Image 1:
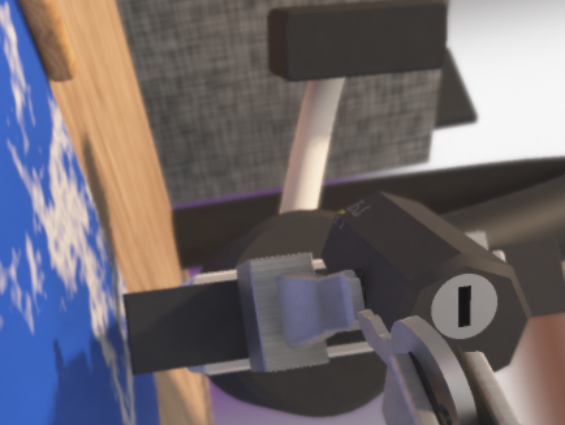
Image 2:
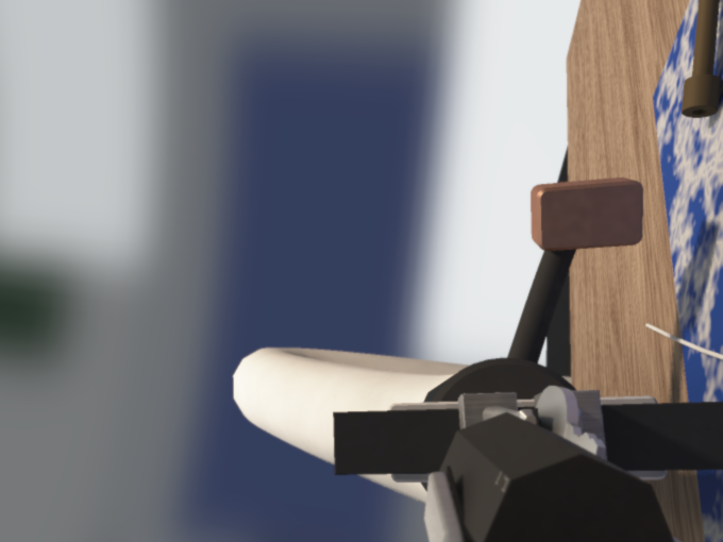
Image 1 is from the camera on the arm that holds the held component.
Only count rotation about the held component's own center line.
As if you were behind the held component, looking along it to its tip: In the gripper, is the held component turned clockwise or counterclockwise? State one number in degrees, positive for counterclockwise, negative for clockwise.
+14
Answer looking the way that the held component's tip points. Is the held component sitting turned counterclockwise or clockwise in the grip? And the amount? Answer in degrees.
14° counterclockwise
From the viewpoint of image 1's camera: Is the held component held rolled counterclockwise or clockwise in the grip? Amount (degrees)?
14° counterclockwise
